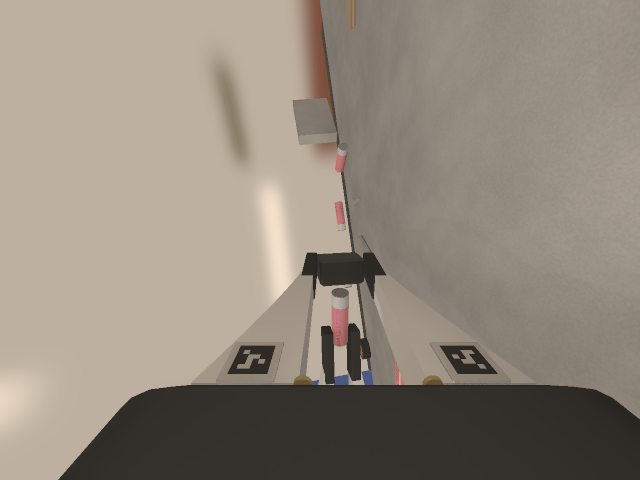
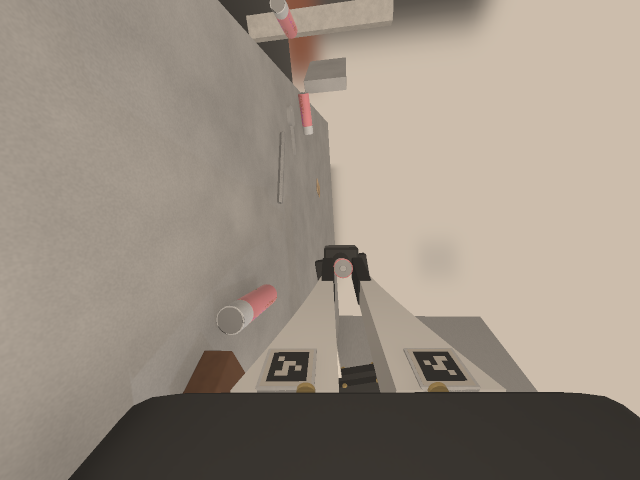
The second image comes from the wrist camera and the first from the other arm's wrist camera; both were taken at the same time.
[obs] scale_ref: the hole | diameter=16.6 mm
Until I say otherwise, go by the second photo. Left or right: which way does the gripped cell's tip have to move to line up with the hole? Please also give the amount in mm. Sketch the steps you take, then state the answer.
Tip at [341, 265], hole at [340, 260]
Gap along the axis ≈ 9.8 mm
Pushed straight in, it lands at [341, 263]
Its miss has a component of 0.6 px right
Scale that way ≈ 1.02 px/mm
Offset = 0.6 / 1.02 = 0.6 mm
=> 0.6 mm left

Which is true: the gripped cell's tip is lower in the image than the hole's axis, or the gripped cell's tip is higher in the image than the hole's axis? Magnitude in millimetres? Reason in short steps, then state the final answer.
Tip at [341, 265], hole at [340, 260]
Gap along the axis ≈ 9.8 mm
Pushed straight in, it lands at [341, 263]
Its miss has a component of 2.4 px down in the image
Scale that way ≈ 1.0 px/mm
Offset = 2.4 / 1.0 = 2.4 mm
=> 2.4 mm lower

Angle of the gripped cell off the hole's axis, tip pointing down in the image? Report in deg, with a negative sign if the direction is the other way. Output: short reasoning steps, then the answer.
Tip at [341, 265]
50 mm back along its center line: [343, 268]
If it were straight, that would be at [345, 280]
The difference has a component of 11.3 px up in the image
At about 1.34 px/mm, that's 11.3 / 1.34 = 8.4 mm
Its back end leans asin(8.4 / 50) = 10° that way, so its tip points down in the image
=> 10

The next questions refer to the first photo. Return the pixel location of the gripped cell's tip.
[340, 292]

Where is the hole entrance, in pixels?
[340, 279]

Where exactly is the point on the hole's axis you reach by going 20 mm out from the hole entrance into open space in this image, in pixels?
[340, 302]

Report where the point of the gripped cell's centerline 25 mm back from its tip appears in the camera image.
[339, 317]

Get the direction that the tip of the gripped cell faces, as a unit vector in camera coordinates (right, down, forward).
[-0.01, -0.93, -0.38]

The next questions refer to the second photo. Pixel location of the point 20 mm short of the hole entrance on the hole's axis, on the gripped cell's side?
[341, 265]

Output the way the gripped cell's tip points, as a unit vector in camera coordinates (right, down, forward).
[0.04, 0.05, 1.00]

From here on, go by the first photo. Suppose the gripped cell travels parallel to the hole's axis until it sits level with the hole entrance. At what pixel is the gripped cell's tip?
[340, 280]

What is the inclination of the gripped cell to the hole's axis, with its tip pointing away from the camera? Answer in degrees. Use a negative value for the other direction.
-10

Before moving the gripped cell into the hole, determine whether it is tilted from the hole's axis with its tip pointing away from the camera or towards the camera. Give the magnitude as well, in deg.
10° towards

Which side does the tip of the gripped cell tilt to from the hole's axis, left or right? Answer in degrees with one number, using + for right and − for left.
1
